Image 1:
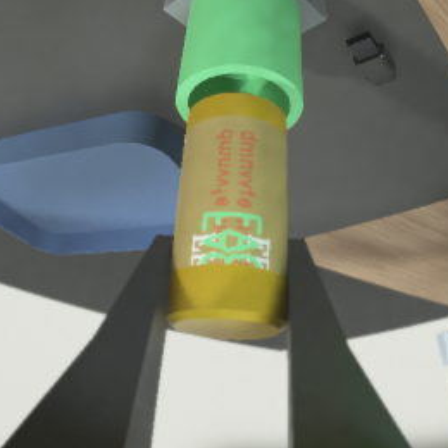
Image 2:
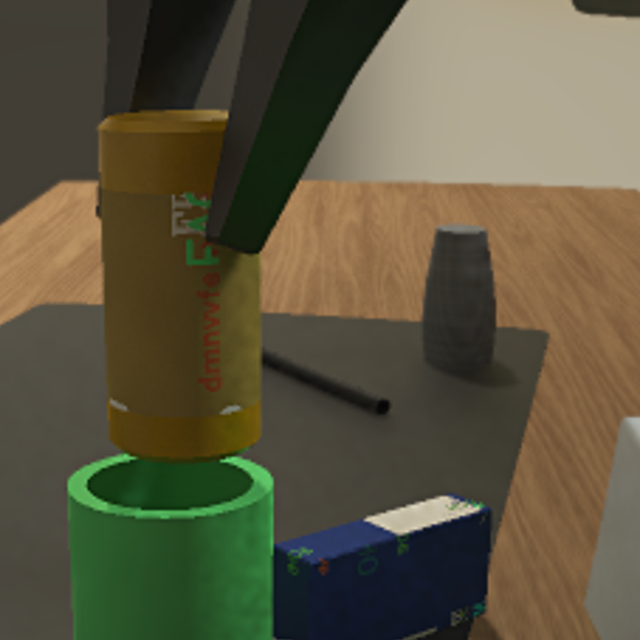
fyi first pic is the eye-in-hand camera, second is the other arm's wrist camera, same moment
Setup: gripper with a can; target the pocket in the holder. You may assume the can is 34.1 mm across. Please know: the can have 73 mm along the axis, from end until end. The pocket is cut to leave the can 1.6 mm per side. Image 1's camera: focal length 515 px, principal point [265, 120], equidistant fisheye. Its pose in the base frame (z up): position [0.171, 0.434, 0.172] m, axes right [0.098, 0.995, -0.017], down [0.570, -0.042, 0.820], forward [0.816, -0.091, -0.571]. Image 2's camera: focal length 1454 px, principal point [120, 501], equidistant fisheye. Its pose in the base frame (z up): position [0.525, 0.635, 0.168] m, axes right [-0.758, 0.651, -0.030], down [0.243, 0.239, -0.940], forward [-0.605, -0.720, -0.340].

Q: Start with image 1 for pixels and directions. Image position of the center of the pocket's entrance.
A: [239, 106]
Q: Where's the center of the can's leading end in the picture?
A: [237, 118]
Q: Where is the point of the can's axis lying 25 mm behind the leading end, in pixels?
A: [233, 182]
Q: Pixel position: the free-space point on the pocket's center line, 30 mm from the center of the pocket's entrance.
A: [234, 179]
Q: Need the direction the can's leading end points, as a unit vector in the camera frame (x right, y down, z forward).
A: [0.02, -0.82, 0.57]
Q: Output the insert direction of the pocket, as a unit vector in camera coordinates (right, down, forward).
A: [0.02, -0.82, 0.57]
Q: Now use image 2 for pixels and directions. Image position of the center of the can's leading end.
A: [184, 442]
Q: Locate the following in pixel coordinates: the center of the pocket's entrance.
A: [169, 481]
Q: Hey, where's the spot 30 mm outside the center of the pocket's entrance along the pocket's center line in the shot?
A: [167, 351]
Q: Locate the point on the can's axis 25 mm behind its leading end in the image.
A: [182, 333]
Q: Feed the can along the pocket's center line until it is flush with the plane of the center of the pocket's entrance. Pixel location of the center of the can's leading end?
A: [185, 477]
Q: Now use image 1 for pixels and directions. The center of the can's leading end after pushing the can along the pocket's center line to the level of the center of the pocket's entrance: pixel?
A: [238, 99]
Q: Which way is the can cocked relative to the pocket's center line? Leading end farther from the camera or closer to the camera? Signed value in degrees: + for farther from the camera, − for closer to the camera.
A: 0
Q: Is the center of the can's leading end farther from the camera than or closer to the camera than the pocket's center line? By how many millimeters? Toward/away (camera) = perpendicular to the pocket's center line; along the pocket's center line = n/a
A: 4 mm closer
